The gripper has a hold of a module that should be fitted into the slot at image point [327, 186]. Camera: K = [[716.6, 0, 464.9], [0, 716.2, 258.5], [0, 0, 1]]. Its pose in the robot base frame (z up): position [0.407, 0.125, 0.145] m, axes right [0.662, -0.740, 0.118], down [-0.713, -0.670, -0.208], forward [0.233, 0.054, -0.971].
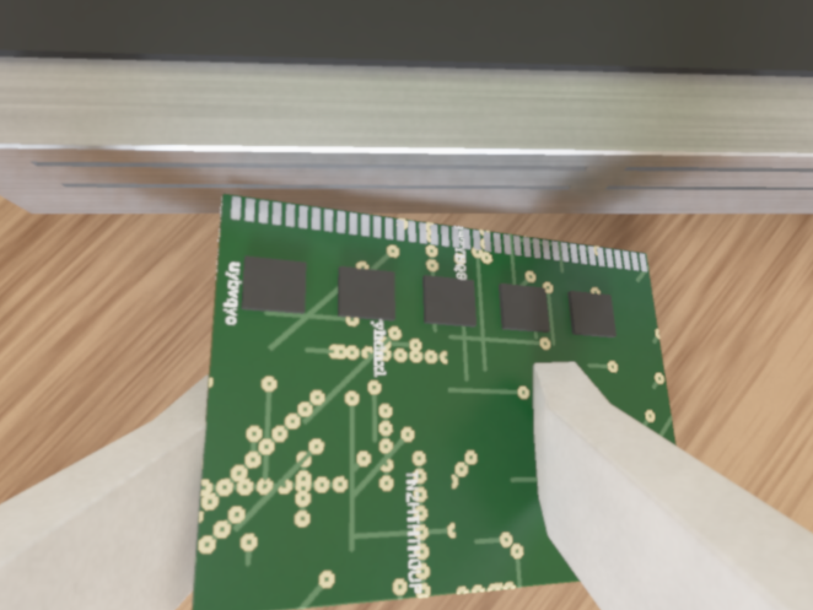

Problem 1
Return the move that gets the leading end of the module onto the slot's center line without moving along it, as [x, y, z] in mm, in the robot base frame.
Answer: [-15.4, 16.1, 7.8]
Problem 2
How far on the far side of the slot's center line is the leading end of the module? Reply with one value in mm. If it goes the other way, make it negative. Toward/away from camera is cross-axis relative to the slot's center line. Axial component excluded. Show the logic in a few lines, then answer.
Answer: Leading end at (461, 228), slot at (327, 186)
Gap along the axis ≈ 4.9 mm
Pushed straight in, it lands at (460, 201)
Its miss has a component of 15.1 px to the far side
Scale that way ≈ 1.77 px/mm
Offset = 15.1 / 1.77 = 8.5 mm
Answer: 8.5
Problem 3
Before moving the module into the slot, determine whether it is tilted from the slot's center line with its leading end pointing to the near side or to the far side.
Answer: far side
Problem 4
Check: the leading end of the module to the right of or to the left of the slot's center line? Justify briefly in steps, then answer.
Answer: Leading end at (461, 228), slot at (327, 186)
Gap along the axis ≈ 4.9 mm
Pushed straight in, it lands at (460, 201)
Its miss has a component of 132.7 px right
Scale that way ≈ 6.02 px/mm
Offset = 132.7 / 6.02 = 22.0 mm
Answer: right
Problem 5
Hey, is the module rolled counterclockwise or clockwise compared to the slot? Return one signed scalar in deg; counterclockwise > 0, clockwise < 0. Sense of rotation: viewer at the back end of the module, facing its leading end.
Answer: -19
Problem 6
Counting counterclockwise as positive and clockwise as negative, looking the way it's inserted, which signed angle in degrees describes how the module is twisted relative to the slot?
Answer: -19°
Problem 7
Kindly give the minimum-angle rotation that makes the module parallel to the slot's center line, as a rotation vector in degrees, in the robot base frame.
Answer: [6, -7, 0]
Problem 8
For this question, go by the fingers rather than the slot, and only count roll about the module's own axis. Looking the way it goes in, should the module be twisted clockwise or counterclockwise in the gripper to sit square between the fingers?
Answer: It should be twisted counterclockwise in the gripper.
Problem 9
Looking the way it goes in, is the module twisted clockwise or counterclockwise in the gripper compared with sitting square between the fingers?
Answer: It's twisted clockwise in the gripper.
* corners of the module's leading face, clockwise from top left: (235, 194), (639, 251), (634, 254), (233, 198)
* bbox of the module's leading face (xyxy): [233, 194, 639, 254]
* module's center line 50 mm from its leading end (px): (479, 539)
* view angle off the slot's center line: 72°
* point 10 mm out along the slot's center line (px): (327, 247)
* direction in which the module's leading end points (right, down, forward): [-0.05, -0.93, 0.35]
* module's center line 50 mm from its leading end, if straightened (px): (471, 534)
